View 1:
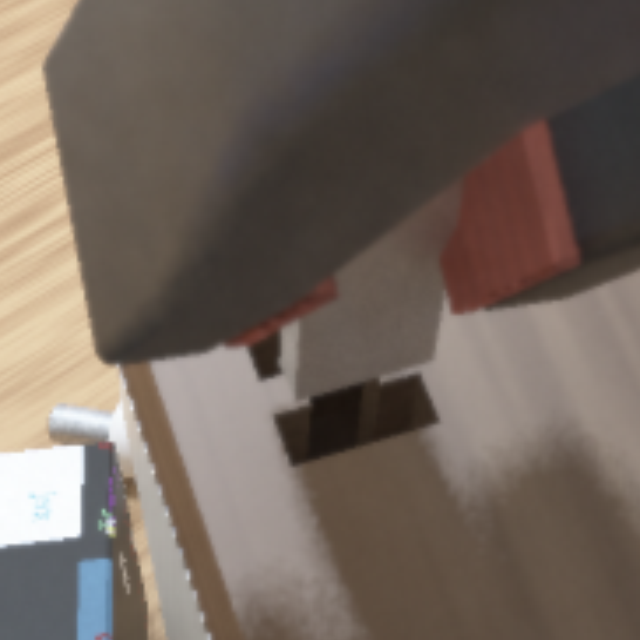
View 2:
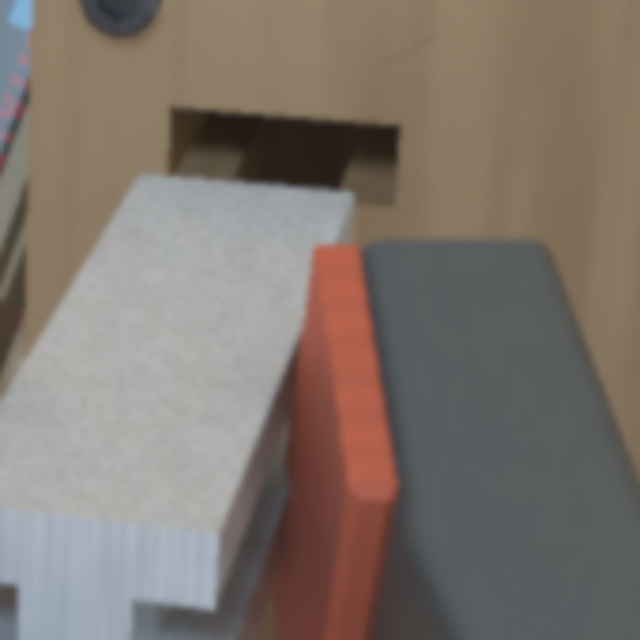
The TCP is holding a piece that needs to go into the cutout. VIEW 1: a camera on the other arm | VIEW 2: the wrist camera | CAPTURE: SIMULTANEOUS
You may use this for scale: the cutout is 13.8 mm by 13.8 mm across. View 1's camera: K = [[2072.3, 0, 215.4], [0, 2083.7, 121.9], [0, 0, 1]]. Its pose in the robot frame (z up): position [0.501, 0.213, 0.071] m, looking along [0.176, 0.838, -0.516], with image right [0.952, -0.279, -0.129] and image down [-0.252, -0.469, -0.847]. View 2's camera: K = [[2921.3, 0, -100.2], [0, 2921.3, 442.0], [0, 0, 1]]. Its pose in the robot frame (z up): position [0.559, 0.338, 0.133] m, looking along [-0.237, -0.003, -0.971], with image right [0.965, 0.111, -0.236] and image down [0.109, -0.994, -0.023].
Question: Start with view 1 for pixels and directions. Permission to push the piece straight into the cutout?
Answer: Yes. It's lined up and straight, so push it straight in.
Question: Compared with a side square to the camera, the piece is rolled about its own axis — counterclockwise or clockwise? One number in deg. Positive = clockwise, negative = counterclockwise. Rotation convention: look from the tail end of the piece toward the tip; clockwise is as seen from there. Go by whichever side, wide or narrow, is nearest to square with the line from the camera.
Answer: -24.4
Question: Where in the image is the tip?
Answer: (339, 319)
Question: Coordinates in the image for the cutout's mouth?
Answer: (339, 376)
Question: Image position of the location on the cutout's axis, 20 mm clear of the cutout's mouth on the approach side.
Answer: (352, 258)
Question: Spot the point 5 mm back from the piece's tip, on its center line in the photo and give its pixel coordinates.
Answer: (341, 289)
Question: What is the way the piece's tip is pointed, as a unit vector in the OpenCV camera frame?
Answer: [0.00, 0.57, 0.82]
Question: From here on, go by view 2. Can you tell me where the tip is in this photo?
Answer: (240, 284)
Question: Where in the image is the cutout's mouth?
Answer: (278, 224)
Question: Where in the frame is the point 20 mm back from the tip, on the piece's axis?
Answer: (177, 421)
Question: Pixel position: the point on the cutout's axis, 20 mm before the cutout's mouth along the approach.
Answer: (224, 347)
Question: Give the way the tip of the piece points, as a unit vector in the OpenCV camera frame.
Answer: [0.27, -0.40, 0.88]
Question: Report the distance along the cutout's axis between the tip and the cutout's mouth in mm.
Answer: 10.5 mm
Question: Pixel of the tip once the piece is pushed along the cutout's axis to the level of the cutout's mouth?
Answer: (268, 223)
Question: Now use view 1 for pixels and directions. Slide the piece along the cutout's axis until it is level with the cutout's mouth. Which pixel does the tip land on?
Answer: (333, 378)
